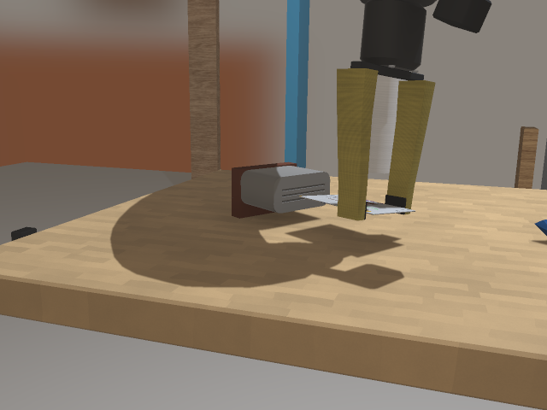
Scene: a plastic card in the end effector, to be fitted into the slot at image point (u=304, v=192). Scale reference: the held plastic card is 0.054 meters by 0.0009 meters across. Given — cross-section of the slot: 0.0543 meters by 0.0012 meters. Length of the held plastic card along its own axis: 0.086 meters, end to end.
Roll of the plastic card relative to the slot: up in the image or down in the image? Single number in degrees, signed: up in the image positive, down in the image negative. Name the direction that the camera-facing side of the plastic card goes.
5
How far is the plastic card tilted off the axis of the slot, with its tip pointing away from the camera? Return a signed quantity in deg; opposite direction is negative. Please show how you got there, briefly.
If it were straight, the plastic card would be seen about 45° from end-on
It's seen about 45° from end-on
Its tail end leans 45 - 45 = 0°
=> 0
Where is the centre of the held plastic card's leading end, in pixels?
(320, 195)
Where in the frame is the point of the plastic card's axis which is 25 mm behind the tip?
(340, 200)
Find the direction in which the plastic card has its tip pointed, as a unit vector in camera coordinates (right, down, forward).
[-0.63, -0.17, 0.76]
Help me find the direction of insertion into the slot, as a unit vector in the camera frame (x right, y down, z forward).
[-0.63, -0.17, 0.76]
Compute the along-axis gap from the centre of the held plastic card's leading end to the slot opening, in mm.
20.8
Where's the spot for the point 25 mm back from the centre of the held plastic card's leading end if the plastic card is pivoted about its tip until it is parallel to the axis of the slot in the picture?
(340, 200)
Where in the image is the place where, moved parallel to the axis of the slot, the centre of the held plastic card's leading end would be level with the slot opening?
(305, 192)
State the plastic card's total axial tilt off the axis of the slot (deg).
0
